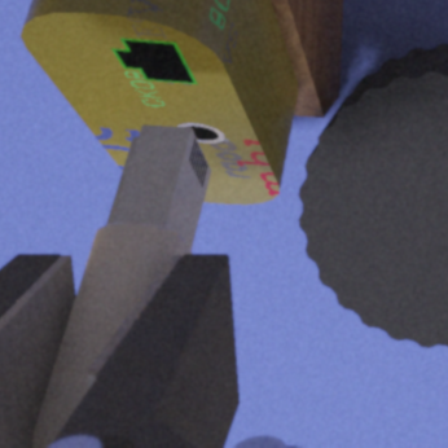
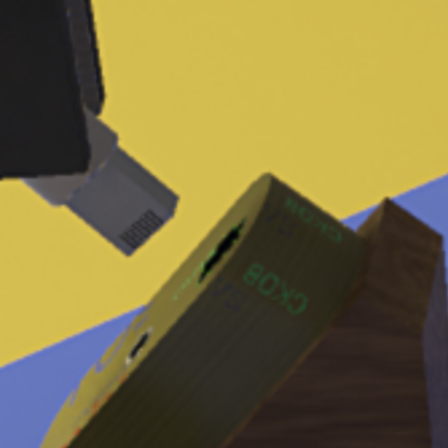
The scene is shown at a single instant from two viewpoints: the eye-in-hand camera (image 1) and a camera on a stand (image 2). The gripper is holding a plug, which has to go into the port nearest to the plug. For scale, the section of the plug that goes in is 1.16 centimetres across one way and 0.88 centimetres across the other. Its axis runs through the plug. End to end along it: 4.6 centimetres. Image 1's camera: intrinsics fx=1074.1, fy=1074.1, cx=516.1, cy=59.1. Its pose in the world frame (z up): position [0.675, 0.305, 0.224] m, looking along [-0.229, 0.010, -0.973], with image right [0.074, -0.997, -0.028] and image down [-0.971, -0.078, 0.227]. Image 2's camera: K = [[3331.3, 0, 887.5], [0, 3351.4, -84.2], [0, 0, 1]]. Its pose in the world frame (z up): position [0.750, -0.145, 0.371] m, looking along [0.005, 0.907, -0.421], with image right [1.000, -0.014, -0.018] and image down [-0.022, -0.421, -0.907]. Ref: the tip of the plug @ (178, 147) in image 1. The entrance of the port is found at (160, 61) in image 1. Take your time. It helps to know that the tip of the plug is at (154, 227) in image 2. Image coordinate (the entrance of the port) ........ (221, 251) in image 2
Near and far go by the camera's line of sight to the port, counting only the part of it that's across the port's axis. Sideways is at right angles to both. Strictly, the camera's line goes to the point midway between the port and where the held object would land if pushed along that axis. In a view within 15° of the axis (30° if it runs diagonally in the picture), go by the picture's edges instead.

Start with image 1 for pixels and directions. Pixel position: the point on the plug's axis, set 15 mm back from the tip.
(150, 248)
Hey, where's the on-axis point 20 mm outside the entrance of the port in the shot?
(125, 194)
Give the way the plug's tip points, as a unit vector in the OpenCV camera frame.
[0.06, -0.82, 0.57]
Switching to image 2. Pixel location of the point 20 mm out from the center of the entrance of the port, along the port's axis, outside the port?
(125, 187)
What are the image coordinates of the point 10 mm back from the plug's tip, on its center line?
(110, 191)
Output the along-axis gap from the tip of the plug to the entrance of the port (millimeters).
13
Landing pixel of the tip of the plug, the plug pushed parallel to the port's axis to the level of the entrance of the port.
(215, 268)
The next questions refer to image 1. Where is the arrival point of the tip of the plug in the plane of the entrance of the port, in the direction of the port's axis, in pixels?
(198, 65)
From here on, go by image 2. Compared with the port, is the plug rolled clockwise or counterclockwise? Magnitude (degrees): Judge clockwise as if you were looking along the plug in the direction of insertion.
2° counterclockwise
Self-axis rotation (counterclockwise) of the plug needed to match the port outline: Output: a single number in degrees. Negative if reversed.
-2
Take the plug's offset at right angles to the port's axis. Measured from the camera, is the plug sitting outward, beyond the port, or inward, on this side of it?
Inward
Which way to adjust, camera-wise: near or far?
Far.
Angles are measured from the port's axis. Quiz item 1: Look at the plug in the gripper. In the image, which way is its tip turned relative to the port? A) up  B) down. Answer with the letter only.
B
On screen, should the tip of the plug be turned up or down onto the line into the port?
up
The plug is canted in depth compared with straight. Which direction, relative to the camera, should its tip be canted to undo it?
Toward the camera
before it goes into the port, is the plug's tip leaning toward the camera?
no
